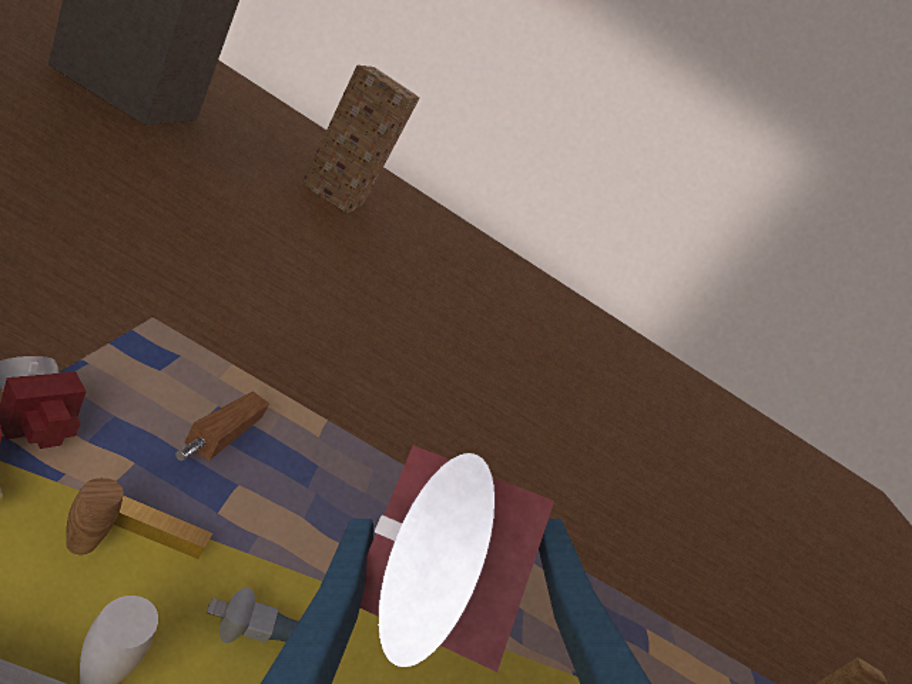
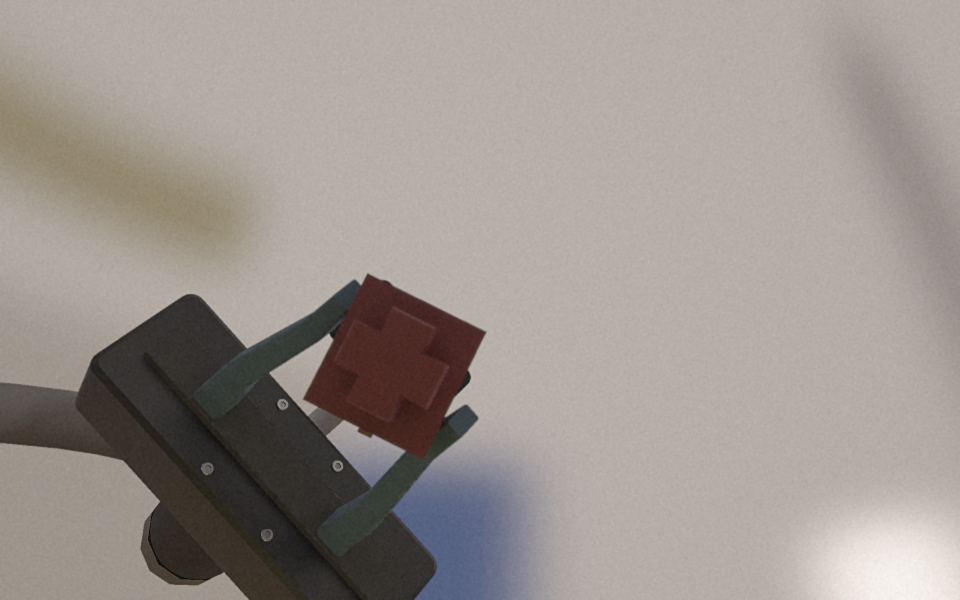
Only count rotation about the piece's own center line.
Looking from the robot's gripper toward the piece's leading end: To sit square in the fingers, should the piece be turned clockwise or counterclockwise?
Counterclockwise
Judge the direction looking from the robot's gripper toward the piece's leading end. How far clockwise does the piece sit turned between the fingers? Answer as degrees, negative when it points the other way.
+22
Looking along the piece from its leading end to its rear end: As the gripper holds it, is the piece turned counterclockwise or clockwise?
Counterclockwise
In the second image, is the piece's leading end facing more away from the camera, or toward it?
Toward
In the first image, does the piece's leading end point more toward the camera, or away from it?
Away
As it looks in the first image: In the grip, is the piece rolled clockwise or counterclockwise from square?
Clockwise
